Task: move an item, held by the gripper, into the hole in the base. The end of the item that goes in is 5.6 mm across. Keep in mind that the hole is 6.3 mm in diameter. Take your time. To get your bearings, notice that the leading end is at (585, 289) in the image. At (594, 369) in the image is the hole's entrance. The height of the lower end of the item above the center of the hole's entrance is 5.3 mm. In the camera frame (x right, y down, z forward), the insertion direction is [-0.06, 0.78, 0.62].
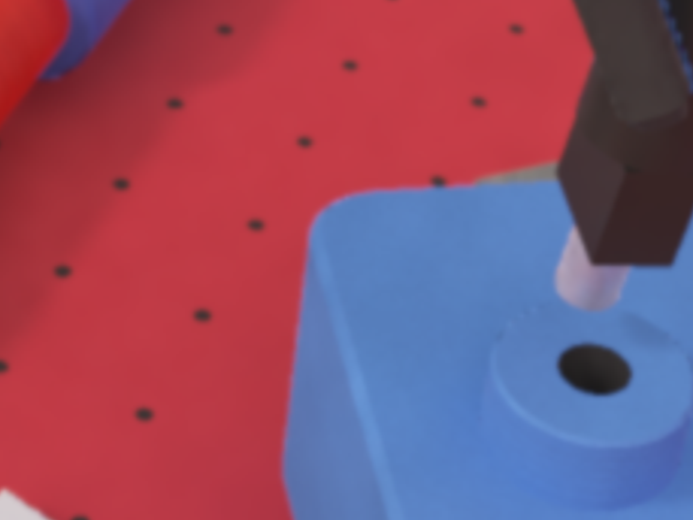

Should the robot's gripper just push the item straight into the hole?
Not yet. Swing the item's upper end 6.7° to the left, pivoting on its leading end. Shift the item 2.1 mm to the right and 3.6 mm nearer to the camera. Then push it straight in.

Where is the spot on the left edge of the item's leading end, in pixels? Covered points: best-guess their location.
(554, 279)

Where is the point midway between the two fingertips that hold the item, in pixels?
(663, 58)

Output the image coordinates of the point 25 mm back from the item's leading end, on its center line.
(673, 58)

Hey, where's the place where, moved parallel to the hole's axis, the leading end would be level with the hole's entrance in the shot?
(575, 335)
